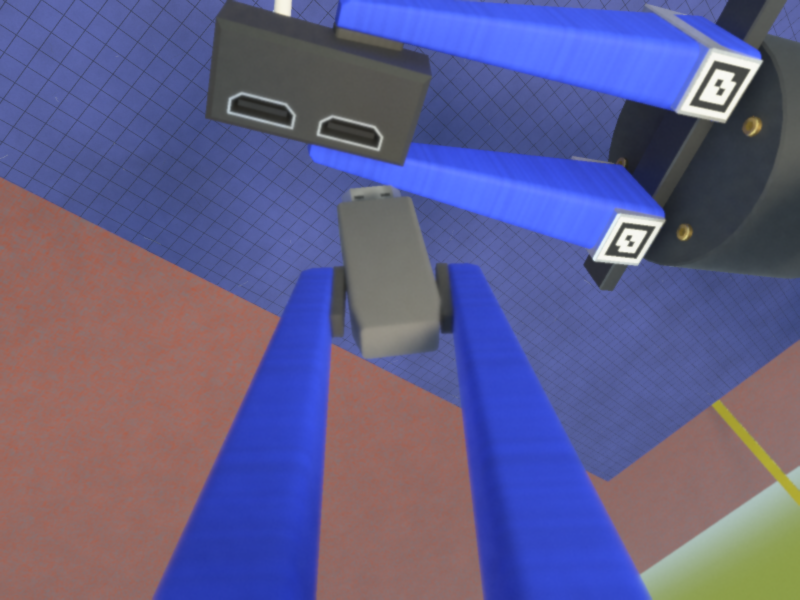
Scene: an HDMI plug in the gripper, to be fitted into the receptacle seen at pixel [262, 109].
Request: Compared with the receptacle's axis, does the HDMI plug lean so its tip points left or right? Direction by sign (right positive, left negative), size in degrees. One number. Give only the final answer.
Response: -7

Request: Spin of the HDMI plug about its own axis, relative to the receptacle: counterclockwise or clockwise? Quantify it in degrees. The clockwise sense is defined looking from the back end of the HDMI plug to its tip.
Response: 17° counterclockwise

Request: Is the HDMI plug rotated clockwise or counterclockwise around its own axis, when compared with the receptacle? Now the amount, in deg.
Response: 17° counterclockwise

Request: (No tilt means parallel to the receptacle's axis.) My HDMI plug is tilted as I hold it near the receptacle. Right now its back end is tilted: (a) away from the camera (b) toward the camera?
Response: a

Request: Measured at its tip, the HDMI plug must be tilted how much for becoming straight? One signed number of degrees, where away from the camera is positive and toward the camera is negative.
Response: +2°

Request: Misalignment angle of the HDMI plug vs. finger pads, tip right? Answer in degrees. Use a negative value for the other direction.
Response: -7

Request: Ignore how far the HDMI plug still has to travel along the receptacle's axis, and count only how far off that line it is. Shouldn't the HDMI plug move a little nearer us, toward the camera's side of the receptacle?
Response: Yes

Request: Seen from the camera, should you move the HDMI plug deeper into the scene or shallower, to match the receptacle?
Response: Shallower
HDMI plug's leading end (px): [370, 194]
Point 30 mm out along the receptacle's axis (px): [241, 170]
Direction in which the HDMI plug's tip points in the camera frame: [-0.14, -0.66, 0.74]
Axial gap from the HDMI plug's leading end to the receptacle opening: 0.75 cm
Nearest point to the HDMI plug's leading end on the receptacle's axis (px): [257, 122]
